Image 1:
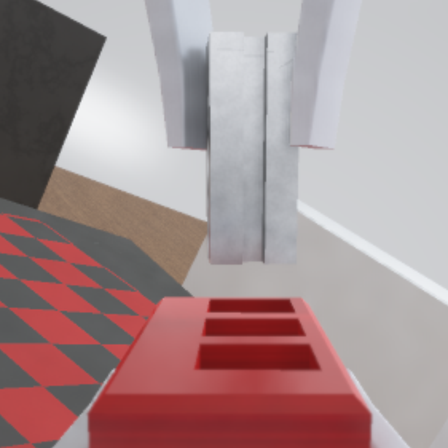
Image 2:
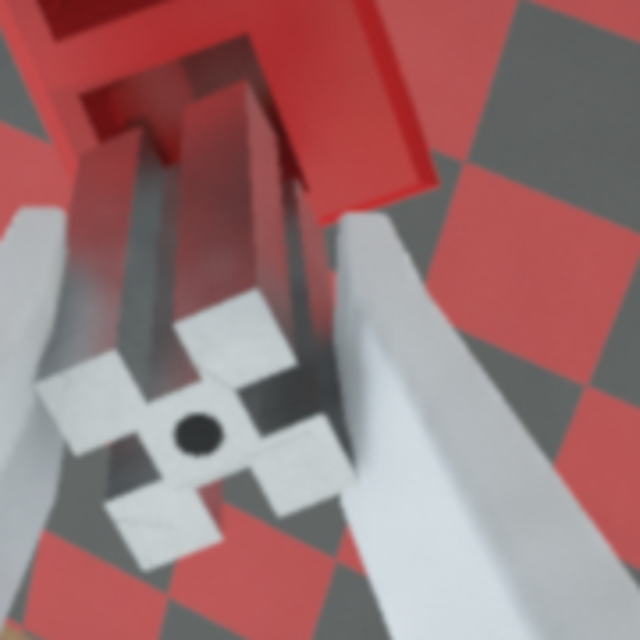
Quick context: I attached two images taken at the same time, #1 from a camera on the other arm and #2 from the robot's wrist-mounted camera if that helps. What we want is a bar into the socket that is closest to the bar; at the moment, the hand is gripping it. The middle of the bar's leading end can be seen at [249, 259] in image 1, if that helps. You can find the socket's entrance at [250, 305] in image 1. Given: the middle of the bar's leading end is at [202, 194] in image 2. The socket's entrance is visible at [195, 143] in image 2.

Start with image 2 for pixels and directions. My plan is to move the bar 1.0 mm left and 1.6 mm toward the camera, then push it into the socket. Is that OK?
No. Twist the bar 5° clockwise, as seen from its tail end. Then make that move, and guide it straight in.
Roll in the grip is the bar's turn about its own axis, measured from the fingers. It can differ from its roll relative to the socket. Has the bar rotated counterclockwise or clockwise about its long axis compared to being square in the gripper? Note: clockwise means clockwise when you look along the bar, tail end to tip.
counterclockwise
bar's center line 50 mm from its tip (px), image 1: [251, 41]
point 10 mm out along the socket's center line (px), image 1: [250, 265]
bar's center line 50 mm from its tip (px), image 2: [198, 433]
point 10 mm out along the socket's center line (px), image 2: [194, 176]
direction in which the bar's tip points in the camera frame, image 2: [0.01, -0.37, 0.93]
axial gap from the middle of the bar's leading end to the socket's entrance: 11.0 mm
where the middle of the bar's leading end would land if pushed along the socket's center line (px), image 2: [203, 156]
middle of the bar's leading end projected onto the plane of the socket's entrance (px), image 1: [249, 304]
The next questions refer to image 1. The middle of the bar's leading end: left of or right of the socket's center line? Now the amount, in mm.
left, 0.3 mm
